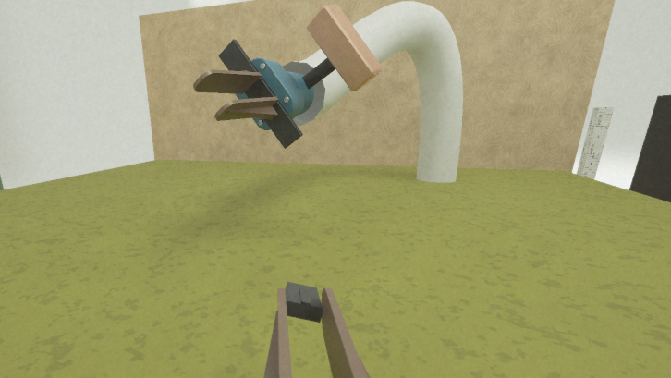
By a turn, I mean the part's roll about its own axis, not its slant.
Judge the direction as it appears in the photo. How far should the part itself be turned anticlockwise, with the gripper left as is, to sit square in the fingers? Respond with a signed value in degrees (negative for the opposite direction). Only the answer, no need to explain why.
14
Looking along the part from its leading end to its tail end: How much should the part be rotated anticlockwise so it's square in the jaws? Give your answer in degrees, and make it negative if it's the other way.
-14
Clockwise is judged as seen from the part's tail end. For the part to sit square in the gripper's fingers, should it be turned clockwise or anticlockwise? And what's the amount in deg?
14° anticlockwise
